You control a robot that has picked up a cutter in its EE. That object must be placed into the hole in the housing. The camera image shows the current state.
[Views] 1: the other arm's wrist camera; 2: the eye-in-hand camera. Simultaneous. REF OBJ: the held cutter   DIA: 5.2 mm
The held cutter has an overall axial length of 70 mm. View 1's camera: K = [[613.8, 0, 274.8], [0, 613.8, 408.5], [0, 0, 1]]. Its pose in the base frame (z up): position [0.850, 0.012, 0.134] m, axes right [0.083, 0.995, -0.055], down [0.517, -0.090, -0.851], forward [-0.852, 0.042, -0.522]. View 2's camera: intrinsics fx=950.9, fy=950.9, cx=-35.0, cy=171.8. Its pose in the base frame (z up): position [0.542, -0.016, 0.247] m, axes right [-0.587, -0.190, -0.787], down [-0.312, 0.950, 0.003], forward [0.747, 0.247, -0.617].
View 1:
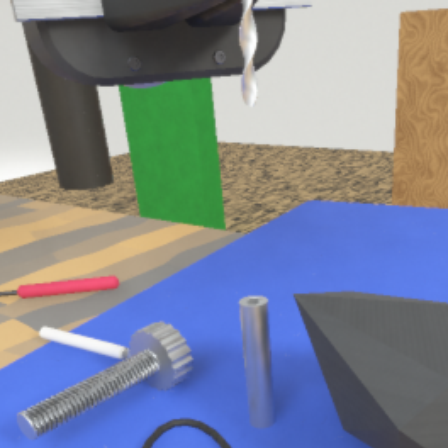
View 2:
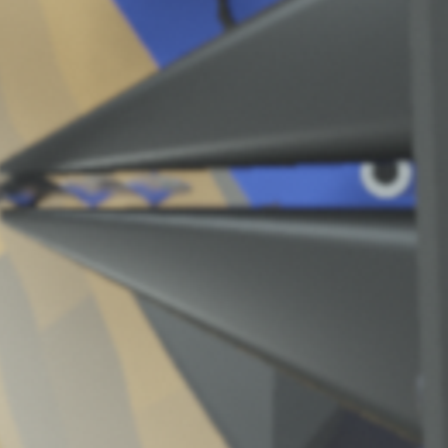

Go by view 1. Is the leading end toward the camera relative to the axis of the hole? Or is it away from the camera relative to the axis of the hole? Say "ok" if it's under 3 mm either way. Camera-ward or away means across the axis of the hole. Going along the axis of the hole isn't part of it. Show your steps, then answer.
View 1: leading end at (249, 104), hole at (253, 301)
View 2: leading end at (182, 189), hole at (385, 171)
Let g be the gap along the axis, d the offset away from view 1's camera, and s the offset to the right in view 1
s ≈ 3.6 mm
In view 1 it looks 58.9 mm out along the axis: 0.93 g + 0.36 d = 58.9
In view 2 it looks 32.4 mm out along the axis: 0.47 g - 0.83 d + 0.31 s = 32.4
Solving: g = 63.9 mm, d = -1.5 mm
=> ok
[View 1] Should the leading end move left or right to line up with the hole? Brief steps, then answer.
Leading end at (249, 104), hole at (253, 301)
Gap along the axis ≈ 63.8 mm
Pushed straight in, it lands at (263, 301)
Its miss has a component of 10.0 px right
Scale that way ≈ 2.78 px/mm
Offset = 10.0 / 2.78 = 3.6 mm
=> left
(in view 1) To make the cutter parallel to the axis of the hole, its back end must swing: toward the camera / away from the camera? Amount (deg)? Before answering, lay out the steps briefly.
If it were straight, the cutter would be seen about 85° from end-on
It's seen about 78° from end-on
Its back end leans 85 - 78 = 7° toward the camera, so its leading end points away from the camera
=> away, 7 degrees
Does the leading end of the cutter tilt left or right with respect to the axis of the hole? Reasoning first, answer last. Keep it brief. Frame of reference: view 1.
Leading end at (249, 104)
20 mm back along its center line: (247, 27)
If it were straight, that would be at (244, 27)
The difference has a component of 3.2 px right
At about 3.49 px/mm, that's 3.2 / 3.49 = 0.9 mm
Its back end leans asin(0.9 / 20) = 3° that way, so its leading end points left
=> left
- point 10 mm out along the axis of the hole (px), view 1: (251, 274)
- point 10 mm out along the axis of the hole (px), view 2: (360, 172)
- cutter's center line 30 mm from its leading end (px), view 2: (40, 192)
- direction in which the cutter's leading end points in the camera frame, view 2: [0.86, 0.00, 0.51]
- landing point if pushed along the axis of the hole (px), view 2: (373, 185)
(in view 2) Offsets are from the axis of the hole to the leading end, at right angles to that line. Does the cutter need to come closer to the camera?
Yes.
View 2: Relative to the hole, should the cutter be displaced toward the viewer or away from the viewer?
Toward the viewer
